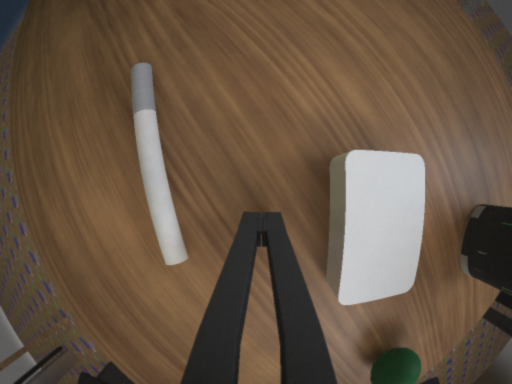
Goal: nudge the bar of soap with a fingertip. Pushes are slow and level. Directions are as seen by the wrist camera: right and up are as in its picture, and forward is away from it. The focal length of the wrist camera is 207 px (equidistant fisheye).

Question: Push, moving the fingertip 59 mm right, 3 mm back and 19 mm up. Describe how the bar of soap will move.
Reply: It slides, and turns clockwise by about 20° (seen from above).

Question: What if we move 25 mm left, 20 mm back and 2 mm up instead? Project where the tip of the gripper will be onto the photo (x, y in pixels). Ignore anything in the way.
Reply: (211, 220)
